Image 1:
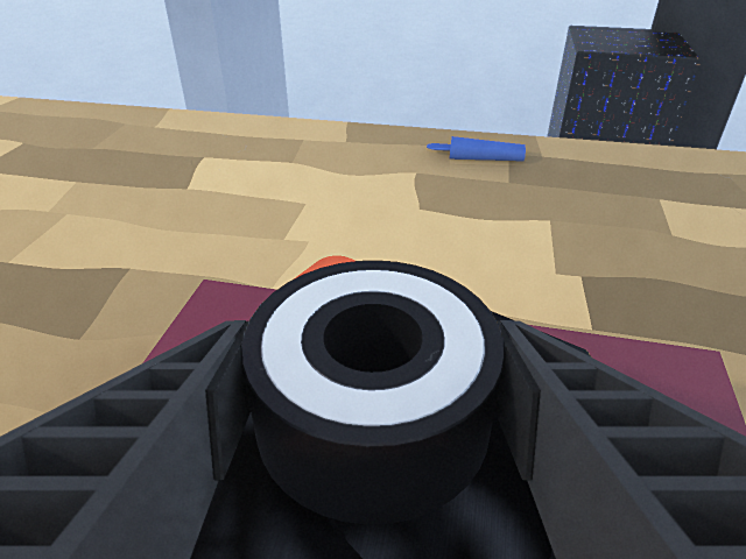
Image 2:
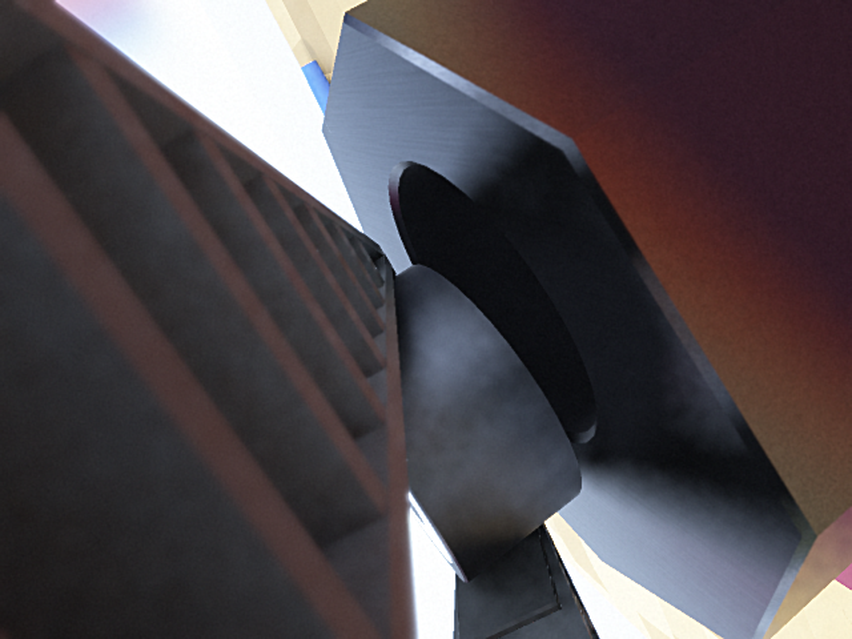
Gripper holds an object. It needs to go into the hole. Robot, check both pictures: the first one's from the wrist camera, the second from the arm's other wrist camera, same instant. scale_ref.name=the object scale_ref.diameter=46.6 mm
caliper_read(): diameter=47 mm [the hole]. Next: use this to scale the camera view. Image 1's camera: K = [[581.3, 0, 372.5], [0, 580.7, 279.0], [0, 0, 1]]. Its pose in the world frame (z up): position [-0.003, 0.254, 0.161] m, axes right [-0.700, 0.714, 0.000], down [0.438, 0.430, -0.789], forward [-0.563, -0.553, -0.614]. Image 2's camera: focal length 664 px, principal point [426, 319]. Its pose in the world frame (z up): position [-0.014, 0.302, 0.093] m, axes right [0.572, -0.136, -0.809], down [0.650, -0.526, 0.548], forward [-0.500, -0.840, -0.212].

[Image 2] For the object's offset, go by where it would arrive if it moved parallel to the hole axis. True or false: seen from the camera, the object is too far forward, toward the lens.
False
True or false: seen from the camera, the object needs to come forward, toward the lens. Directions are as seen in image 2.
True
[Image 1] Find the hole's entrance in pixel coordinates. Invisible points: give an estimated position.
[446, 465]
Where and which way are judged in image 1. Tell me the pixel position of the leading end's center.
[372, 415]
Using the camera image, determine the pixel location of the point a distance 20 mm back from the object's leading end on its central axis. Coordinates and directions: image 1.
[372, 344]
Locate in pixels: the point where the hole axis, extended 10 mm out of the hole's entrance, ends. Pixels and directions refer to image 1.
[451, 432]
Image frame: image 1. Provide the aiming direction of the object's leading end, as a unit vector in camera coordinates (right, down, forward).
[0.00, 0.79, 0.61]
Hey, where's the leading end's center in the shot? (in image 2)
[486, 381]
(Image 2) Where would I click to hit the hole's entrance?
[482, 308]
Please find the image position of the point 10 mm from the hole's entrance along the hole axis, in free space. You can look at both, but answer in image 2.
[428, 344]
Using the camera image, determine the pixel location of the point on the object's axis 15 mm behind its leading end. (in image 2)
[414, 433]
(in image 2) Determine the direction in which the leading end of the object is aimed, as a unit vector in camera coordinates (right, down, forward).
[0.81, -0.55, 0.21]
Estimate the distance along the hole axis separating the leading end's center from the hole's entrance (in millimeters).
2.7 mm
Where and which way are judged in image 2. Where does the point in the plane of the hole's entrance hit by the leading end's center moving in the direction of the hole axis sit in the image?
[499, 372]
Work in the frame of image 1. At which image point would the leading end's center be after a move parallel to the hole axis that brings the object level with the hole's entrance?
[372, 423]
